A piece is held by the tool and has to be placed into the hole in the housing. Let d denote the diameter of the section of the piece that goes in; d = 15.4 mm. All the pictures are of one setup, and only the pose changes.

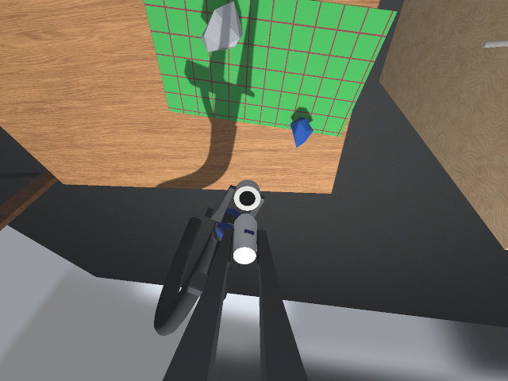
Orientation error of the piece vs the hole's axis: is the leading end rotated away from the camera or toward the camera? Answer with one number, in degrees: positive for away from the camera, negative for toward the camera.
-7

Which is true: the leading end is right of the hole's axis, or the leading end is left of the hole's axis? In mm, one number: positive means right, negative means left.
-0.3
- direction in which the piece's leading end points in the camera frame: [-0.02, -0.45, 0.89]

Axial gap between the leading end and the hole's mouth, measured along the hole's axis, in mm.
Unclear from this far: about 31 to 54 mm. A closer look would settle it.

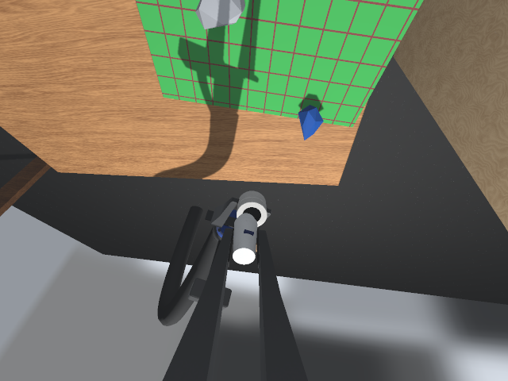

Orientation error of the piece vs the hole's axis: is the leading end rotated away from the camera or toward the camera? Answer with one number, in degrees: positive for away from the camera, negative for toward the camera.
-3

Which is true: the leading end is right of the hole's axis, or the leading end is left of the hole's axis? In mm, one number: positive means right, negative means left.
-5.0
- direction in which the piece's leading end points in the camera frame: [0.00, -0.47, 0.88]
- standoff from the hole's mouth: 10.6 mm

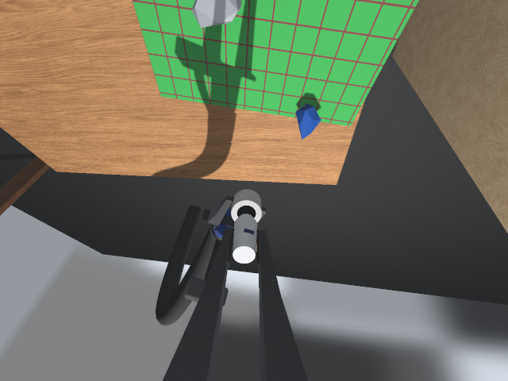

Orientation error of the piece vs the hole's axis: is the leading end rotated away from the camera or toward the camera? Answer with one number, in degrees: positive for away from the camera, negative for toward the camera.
0

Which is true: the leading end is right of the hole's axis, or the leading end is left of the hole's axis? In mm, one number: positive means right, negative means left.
0.0
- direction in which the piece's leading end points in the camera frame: [0.00, -0.42, 0.91]
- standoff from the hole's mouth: 10.9 mm

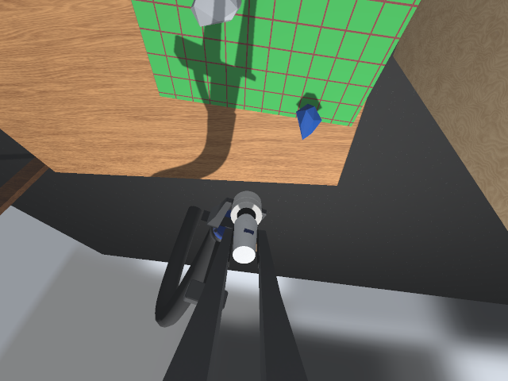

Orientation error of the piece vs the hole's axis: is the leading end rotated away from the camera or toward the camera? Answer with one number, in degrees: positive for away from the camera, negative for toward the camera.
0

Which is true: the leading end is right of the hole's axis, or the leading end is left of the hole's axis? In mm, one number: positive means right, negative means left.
0.0
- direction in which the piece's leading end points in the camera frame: [0.00, -0.42, 0.91]
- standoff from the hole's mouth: 6.3 mm

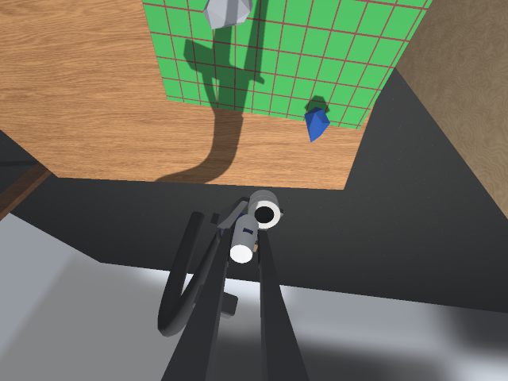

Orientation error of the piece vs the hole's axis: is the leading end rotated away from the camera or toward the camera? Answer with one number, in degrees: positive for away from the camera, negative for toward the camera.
0

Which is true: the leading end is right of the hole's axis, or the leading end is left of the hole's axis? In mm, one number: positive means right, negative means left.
-14.0
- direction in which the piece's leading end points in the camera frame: [0.09, -0.39, 0.91]
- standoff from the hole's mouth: 1.2 mm

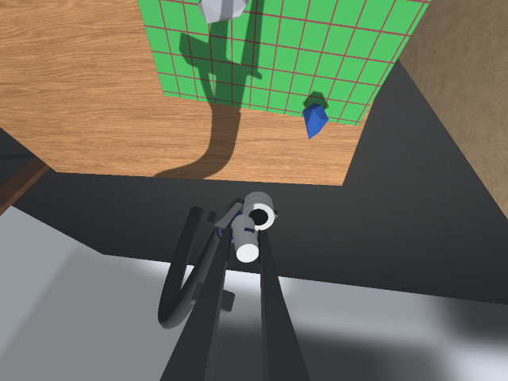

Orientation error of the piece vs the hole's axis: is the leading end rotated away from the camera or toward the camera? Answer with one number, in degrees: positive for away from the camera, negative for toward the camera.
3

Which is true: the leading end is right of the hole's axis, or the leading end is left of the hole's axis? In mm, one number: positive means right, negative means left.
-14.2
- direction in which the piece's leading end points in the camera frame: [-0.15, -0.37, 0.92]
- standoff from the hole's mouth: 1.2 mm

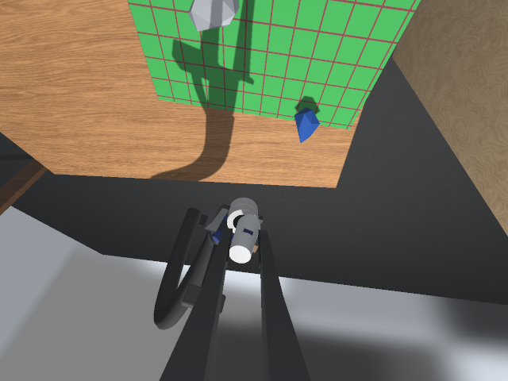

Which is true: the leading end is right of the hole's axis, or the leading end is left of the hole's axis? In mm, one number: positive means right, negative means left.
7.0
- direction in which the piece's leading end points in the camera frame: [0.16, -0.41, 0.90]
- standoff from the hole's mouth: 4.0 mm

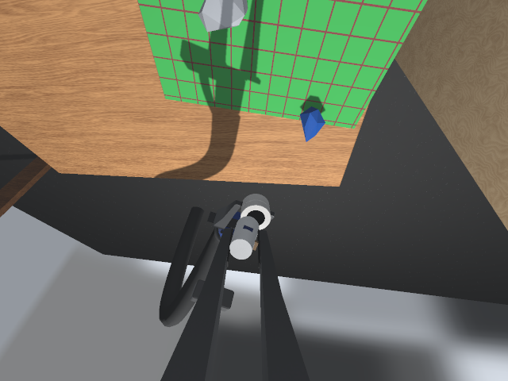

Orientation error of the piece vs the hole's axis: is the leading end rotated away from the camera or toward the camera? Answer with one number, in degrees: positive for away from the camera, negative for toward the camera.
10

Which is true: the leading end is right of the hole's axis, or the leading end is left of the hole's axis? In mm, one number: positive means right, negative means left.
-6.2
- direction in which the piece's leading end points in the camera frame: [0.11, -0.25, 0.96]
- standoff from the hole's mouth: 10.7 mm
